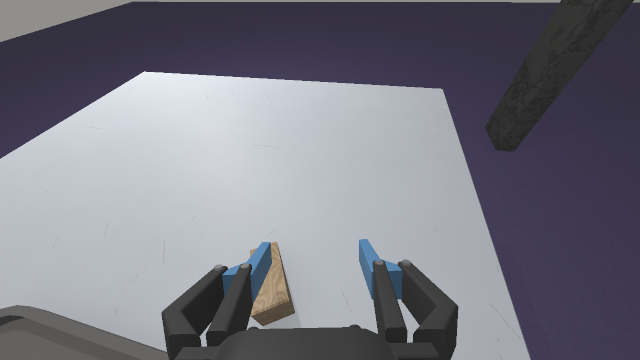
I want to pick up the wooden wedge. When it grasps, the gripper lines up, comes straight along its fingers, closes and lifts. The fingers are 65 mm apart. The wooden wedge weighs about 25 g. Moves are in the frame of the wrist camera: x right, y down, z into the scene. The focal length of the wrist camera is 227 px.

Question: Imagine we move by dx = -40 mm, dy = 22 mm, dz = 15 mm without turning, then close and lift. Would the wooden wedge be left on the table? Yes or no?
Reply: Yes

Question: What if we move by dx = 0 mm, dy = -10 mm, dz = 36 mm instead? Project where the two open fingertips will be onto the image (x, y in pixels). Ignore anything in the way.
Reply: [279, 228] and [352, 226]

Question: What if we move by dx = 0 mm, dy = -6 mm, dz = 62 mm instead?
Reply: [284, 227] and [348, 225]
